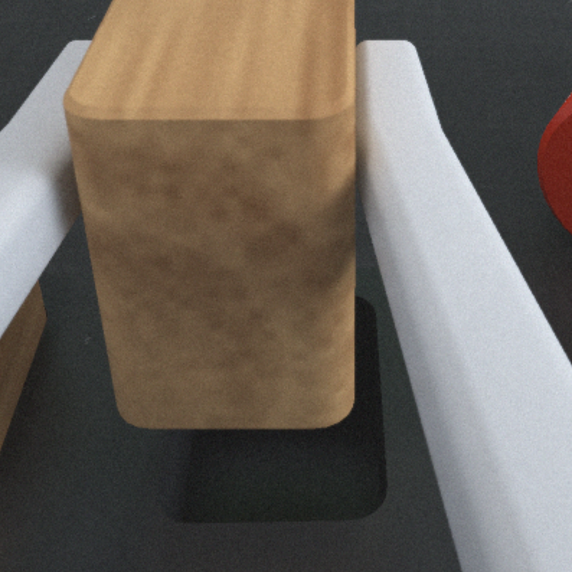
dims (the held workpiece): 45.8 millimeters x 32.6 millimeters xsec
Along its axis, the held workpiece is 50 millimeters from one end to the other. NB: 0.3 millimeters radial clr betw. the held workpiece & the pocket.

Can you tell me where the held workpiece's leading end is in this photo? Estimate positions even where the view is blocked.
x=248, y=313
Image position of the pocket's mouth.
x=277, y=393
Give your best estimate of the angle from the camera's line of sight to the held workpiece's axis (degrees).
47 deg
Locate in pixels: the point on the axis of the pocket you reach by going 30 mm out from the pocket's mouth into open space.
x=269, y=246
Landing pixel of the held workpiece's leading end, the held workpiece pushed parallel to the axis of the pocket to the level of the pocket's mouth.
x=253, y=382
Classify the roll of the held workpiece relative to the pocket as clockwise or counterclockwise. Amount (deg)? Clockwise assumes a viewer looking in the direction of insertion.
Clockwise, 1 deg
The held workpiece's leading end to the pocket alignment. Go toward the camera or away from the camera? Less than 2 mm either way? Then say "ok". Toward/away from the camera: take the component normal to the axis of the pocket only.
Toward
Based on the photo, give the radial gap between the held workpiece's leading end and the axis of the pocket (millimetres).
4.7 mm
